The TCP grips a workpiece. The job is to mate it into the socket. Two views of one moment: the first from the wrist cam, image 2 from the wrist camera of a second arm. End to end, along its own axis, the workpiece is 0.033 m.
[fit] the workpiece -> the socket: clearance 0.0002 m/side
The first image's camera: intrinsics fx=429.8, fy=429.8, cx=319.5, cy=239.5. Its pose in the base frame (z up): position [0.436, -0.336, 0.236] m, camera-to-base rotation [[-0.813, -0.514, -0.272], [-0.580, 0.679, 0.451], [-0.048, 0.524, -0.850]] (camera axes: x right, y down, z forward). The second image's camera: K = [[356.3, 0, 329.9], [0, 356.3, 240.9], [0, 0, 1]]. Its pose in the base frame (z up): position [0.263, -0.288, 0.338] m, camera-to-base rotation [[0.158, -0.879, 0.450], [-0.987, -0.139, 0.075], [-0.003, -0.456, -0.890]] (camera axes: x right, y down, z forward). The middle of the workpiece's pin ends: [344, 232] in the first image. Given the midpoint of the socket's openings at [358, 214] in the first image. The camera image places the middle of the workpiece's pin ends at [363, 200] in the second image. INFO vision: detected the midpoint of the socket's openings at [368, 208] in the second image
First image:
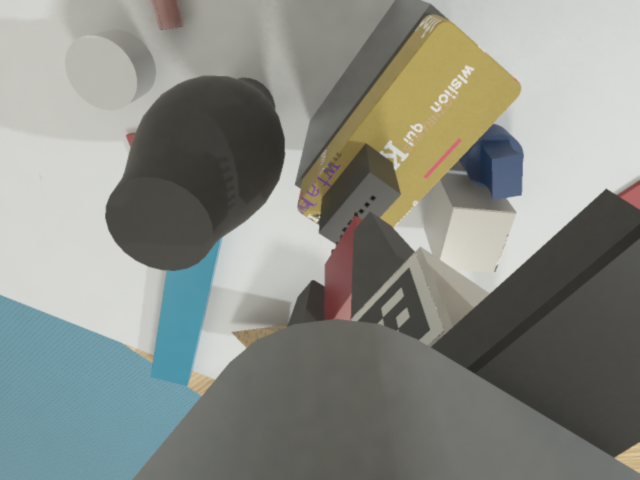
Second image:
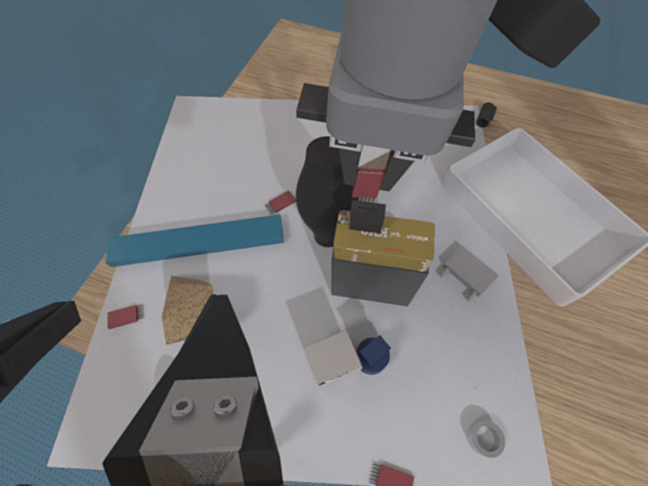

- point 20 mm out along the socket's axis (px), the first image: [360, 253]
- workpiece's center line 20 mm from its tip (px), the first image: [347, 271]
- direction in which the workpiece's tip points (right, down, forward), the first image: [0.01, -0.47, 0.88]
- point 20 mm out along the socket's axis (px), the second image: [371, 191]
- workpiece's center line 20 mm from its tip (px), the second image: [367, 183]
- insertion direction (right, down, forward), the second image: [0.00, 0.46, 0.89]
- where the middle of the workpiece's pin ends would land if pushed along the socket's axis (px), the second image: [362, 205]
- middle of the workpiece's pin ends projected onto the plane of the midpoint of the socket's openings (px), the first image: [344, 221]

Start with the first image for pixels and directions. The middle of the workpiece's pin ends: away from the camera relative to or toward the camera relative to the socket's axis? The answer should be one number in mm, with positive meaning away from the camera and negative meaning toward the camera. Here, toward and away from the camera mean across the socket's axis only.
2

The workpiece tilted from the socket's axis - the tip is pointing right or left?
left

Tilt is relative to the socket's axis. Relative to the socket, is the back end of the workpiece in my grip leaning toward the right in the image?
Yes

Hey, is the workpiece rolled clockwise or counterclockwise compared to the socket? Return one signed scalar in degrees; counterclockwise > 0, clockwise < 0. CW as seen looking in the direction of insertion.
8

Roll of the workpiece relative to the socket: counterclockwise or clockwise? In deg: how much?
8° counterclockwise

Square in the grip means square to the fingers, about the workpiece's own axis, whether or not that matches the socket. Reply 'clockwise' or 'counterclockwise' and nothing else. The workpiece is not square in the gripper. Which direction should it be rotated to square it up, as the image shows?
clockwise

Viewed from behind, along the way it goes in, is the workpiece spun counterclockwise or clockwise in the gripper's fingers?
counterclockwise

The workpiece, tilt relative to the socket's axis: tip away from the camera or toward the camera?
away

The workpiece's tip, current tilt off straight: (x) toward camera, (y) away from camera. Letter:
y
